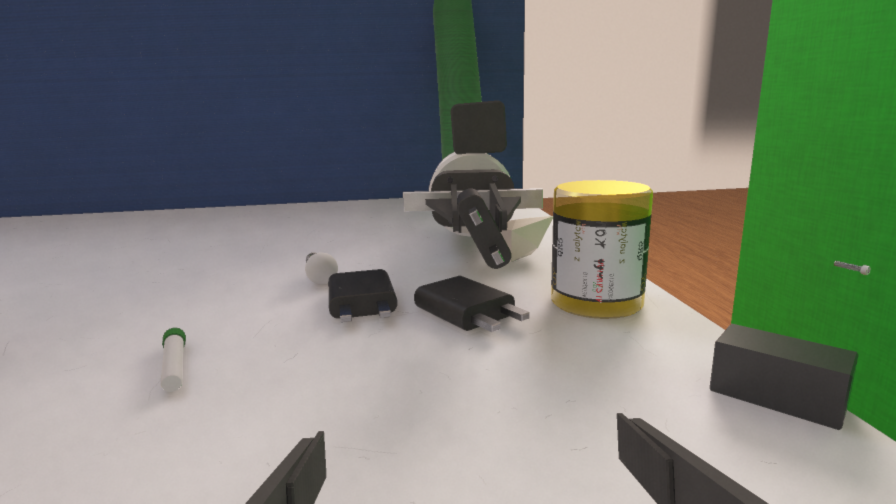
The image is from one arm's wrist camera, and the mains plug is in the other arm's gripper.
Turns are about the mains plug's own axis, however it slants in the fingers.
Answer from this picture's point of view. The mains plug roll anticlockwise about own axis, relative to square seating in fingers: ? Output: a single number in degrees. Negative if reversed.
27
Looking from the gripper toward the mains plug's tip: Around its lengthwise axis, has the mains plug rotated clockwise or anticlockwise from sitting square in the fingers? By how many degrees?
clockwise, 27°
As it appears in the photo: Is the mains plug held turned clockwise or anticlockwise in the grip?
anticlockwise
